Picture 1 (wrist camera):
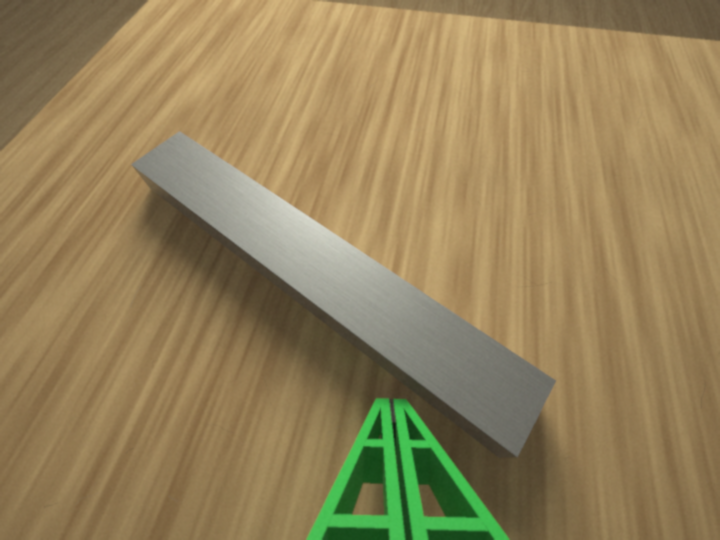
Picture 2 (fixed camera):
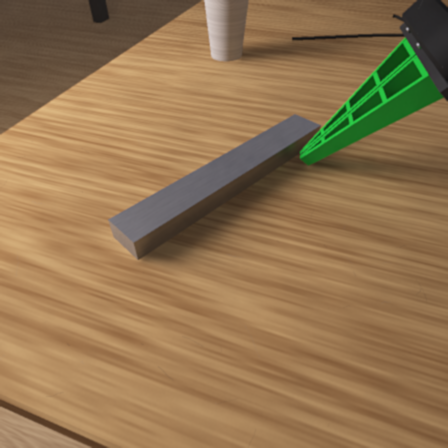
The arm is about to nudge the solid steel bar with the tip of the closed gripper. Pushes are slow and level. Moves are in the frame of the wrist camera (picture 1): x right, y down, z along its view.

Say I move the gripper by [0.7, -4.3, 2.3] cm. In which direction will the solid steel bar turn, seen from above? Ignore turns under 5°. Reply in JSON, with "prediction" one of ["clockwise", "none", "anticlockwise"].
{"prediction": "anticlockwise"}

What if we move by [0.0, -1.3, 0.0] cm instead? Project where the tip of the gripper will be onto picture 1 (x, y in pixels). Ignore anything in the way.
[390, 380]

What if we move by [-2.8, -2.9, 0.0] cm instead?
[320, 339]

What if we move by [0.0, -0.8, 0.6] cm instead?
[389, 387]

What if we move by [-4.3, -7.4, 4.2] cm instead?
[300, 237]

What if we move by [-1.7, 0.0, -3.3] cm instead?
[345, 454]
